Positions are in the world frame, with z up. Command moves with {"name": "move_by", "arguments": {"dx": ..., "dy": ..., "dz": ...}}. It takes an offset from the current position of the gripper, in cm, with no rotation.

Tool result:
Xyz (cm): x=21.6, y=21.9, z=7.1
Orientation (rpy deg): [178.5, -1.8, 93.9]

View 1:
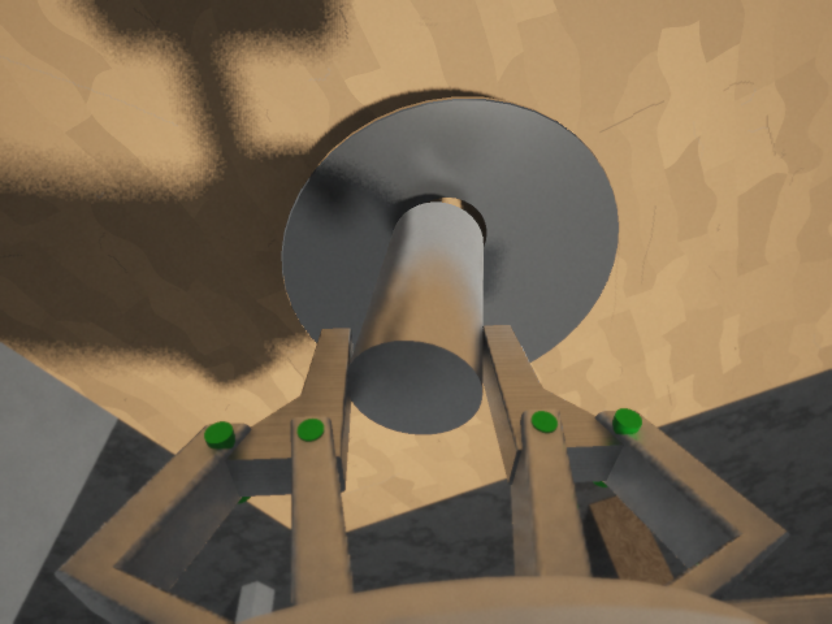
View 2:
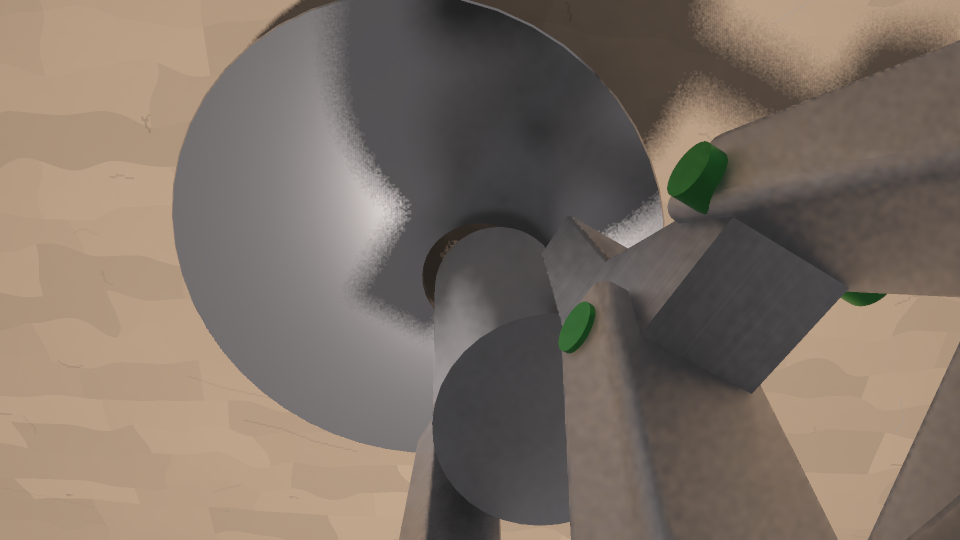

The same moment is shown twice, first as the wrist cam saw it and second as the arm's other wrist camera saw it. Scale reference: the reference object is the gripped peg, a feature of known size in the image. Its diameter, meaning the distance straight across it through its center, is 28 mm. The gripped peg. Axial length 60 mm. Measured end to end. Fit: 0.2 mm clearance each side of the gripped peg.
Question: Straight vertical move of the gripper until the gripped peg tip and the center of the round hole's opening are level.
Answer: {"name": "move_by", "arguments": {"dx": 0.0, "dy": 0.0, "dz": -0.8}}
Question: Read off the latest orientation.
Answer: [178.5, -1.8, 93.9]
